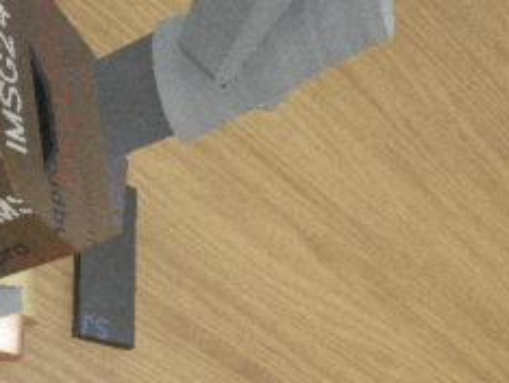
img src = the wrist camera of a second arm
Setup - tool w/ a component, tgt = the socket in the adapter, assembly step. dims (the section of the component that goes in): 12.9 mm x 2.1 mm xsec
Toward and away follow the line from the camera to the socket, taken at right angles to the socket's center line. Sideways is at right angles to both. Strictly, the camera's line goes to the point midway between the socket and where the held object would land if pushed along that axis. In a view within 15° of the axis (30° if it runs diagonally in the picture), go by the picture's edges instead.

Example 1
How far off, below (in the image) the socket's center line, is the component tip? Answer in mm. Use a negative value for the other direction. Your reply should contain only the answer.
3.1
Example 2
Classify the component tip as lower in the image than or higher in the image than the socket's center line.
lower
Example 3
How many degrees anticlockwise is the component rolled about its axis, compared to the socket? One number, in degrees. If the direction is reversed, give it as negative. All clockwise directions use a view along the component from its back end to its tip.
0.0
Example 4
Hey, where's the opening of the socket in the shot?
[45, 112]
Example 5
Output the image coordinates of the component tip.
[103, 115]
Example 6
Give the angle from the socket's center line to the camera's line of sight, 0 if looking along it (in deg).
59.3
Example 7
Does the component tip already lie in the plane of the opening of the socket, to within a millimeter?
no
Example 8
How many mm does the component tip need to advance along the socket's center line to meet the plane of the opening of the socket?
8.1 mm
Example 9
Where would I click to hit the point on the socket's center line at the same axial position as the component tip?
[94, 89]
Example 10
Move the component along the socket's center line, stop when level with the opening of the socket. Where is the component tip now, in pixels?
[54, 136]
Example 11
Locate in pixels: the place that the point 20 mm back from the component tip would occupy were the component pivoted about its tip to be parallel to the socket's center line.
[245, 52]
